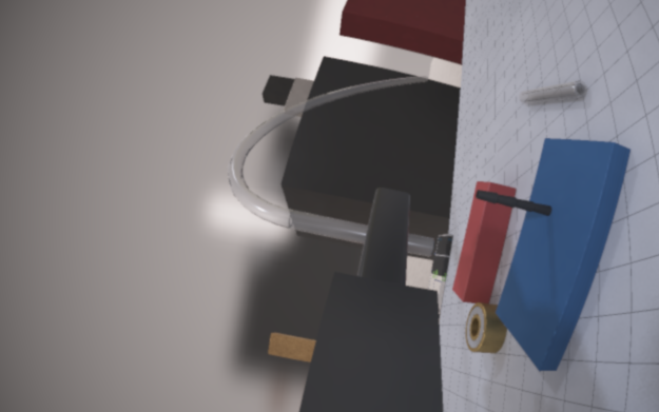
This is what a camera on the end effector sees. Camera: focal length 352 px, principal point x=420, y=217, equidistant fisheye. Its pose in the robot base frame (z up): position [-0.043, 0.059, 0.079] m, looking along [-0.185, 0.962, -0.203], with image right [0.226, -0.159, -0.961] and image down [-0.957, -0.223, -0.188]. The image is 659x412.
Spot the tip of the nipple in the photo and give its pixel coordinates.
x=477, y=194
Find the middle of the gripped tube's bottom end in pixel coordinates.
x=432, y=247
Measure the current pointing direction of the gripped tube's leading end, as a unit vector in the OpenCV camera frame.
[0.97, 0.20, 0.13]
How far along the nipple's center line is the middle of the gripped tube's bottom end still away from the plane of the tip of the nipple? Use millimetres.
10 mm
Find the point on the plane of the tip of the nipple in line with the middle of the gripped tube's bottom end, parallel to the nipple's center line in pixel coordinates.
x=456, y=251
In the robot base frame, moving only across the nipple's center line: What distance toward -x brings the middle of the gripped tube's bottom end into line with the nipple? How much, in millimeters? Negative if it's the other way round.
-23
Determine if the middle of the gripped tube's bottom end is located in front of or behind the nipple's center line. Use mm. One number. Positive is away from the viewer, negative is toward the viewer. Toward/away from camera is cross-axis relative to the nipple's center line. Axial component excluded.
10
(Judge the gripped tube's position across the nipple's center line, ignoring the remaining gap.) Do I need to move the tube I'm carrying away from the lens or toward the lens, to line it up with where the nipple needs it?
I need to move it toward the lens.
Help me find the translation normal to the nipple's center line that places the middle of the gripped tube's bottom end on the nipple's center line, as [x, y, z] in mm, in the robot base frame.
[23.2, -6.1, 0.0]
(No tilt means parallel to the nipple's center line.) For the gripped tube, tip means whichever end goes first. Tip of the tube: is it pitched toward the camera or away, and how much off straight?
Toward, 4°
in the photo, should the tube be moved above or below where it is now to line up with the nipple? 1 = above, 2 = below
1
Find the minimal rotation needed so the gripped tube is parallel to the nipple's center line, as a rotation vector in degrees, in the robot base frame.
[4, 0, 0]
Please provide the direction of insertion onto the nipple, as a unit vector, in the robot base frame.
[0.00, 0.00, -1.00]
